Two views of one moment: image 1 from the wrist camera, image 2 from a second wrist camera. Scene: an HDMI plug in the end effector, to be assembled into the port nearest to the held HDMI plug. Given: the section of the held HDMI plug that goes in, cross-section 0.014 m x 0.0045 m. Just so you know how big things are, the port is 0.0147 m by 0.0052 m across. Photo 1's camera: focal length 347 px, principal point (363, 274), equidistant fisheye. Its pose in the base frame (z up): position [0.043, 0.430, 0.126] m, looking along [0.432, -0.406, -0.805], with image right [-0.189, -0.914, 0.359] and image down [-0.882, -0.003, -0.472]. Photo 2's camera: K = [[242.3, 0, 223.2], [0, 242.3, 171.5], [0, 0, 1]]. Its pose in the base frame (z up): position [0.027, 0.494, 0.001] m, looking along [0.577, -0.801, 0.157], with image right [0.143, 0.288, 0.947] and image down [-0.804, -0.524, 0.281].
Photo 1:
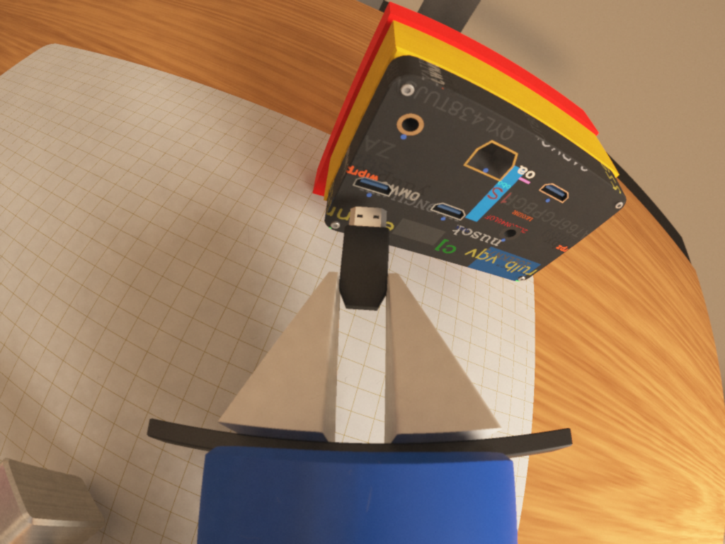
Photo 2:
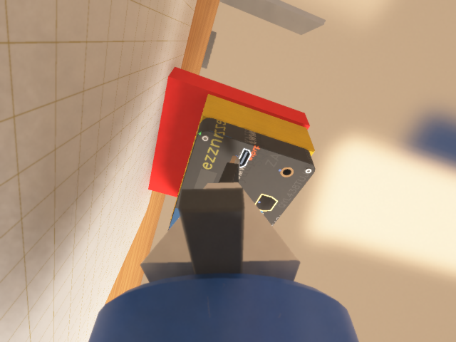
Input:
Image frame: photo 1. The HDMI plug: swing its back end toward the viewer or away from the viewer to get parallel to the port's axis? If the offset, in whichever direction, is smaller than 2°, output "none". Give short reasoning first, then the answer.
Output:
If it were straight, the HDMI plug would be seen about 48° from end-on
It's seen about 59° from end-on
Its back end leans 59 - 48 = 11° away from the viewer, so its leading end points toward the viewer
So: toward
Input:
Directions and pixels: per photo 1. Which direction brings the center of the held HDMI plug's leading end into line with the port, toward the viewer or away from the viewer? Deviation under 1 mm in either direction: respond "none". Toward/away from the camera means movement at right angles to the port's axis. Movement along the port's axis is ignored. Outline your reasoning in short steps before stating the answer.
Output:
Photo 1: leading end at (368, 209), port at (374, 185)
Photo 2: leading end at (236, 164), port at (243, 158)
Let g be the gap along the axis, d the offset away from photo 1's camera, and s the offset to the right in photo 1
s ≈ -1.7 mm
In photo 1 it looks 9.4 mm out along the axis: 0.7 g + 0.72 d + 0.01 s = 9.4
In photo 2 it looks -4.8 mm across the axis (right is positive): -1.0 d - 0.01 s = -4.8
Solving: g = 8.5 mm, d = 4.8 mm
So: toward
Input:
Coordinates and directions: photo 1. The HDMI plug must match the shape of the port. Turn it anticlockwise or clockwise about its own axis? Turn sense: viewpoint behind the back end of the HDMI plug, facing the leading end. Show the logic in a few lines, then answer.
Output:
Across its leading end, its midline runs from (350, 208) to (386, 211)
Matched to the port, that would run from (351, 205) to (385, 214)
So it's rolled about 20° anticlockwise
So: clockwise
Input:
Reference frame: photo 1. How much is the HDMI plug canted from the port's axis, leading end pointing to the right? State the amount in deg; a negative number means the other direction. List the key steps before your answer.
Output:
Leading end at (368, 209)
30 mm back along its center line: (363, 283)
If it were straight, that would be at (365, 276)
The difference has a component of 2.0 px to the left
At about 2.89 px/mm, that's 2.0 / 2.89 = 0.7 mm
Its back end leans asin(0.7 / 30) = 1° that way, so its leading end points to the right
So: +1
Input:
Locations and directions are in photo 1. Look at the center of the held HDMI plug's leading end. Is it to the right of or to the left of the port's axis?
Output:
left
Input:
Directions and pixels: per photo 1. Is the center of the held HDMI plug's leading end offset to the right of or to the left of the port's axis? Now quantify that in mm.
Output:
1.7 mm left
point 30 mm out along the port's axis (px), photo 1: (371, 247)
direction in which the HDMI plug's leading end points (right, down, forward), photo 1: [0.07, -0.94, 0.34]
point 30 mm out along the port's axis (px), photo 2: (243, 190)
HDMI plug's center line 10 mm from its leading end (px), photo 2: (232, 174)
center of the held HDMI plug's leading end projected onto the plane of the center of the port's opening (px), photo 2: (236, 156)
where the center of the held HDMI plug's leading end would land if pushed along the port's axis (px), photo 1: (369, 194)
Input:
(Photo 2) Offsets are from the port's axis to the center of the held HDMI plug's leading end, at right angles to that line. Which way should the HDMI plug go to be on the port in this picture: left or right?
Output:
right
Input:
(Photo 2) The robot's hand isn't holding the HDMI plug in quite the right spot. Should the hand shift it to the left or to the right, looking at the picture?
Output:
It should shift it to the right.
